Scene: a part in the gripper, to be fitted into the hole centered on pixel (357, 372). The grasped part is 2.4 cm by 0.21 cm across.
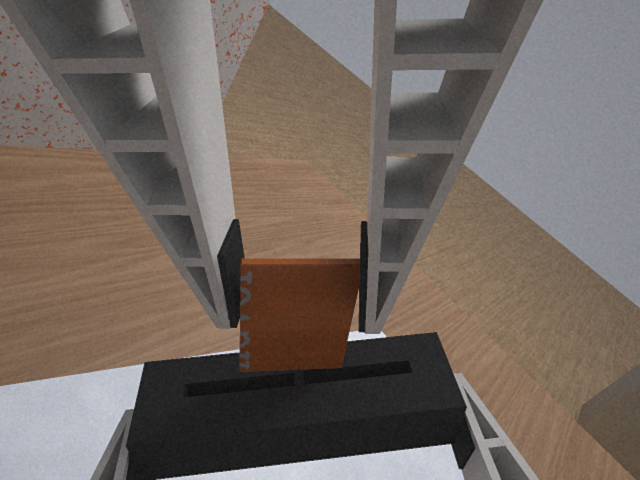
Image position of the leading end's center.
(291, 366)

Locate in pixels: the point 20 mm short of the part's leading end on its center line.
(298, 305)

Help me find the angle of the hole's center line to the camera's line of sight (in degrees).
35.7

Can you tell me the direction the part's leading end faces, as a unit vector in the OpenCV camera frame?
[-0.11, 0.80, 0.59]

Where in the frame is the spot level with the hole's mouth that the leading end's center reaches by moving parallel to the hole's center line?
(291, 371)

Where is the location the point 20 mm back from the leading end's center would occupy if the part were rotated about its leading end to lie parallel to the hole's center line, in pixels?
(285, 308)

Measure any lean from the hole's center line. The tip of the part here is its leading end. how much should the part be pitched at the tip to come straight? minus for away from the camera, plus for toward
-2.4°

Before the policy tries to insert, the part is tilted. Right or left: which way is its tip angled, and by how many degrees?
Left, 7.6 degrees

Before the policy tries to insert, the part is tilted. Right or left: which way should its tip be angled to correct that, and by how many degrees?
Right, 7.6 degrees

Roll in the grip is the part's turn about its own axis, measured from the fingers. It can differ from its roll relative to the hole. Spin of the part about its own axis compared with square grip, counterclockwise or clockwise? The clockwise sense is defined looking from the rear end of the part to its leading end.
Counterclockwise

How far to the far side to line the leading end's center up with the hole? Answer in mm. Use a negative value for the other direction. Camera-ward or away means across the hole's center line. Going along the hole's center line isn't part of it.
-1

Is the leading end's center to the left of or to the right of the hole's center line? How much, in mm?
16 mm left

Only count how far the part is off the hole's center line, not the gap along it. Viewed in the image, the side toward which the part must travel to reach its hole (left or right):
Right
